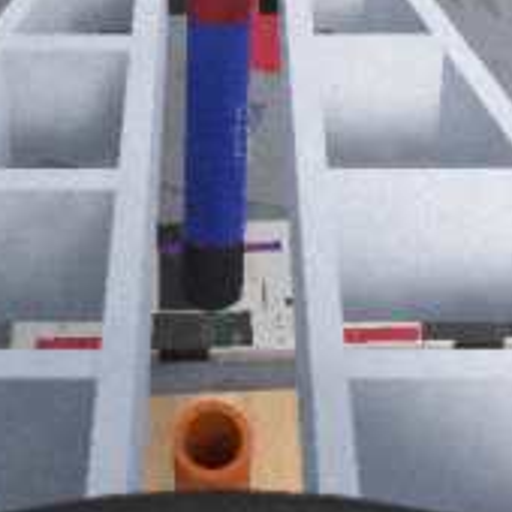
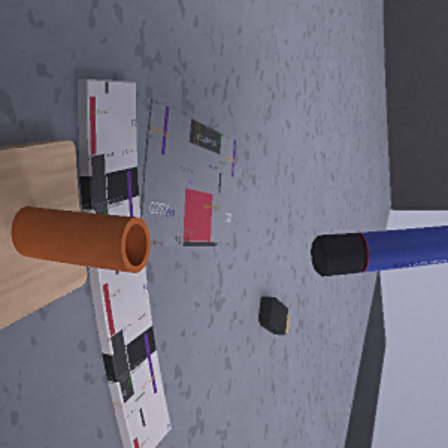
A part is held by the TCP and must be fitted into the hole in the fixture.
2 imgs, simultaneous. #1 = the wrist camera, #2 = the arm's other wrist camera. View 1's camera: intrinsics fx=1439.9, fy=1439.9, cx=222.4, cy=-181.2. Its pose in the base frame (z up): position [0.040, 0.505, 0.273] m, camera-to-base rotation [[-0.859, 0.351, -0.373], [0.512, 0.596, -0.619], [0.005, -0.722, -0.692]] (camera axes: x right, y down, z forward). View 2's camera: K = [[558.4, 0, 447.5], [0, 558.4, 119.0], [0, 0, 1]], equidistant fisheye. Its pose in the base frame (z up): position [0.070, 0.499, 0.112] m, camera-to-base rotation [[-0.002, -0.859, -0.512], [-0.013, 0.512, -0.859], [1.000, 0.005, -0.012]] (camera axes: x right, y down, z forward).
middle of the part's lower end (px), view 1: [211, 299]
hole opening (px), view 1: [212, 439]
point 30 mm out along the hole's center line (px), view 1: [212, 352]
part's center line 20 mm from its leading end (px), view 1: [215, 165]
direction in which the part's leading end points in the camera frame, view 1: [-0.03, 0.98, 0.18]
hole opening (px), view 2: [136, 245]
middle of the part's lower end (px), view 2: [316, 256]
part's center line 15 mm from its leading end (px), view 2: [381, 250]
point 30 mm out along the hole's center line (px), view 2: [258, 255]
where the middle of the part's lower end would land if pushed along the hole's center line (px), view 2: [140, 243]
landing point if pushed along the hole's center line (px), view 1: [212, 427]

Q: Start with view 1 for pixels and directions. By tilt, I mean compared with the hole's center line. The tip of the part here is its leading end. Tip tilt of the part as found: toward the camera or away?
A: As found, the tip is tilted 33° toward the camera.

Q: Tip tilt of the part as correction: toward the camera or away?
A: As correction, the tip should be tilted 33° away from the camera.

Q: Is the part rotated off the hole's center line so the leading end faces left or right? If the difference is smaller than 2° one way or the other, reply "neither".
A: neither

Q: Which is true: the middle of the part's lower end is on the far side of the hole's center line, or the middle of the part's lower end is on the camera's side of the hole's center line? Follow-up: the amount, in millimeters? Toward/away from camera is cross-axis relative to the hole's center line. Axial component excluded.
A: 2.0 mm to the far side

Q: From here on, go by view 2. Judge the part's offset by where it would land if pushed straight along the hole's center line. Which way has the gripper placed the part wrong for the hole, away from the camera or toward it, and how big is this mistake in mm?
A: Away from the camera, 1.9 mm.
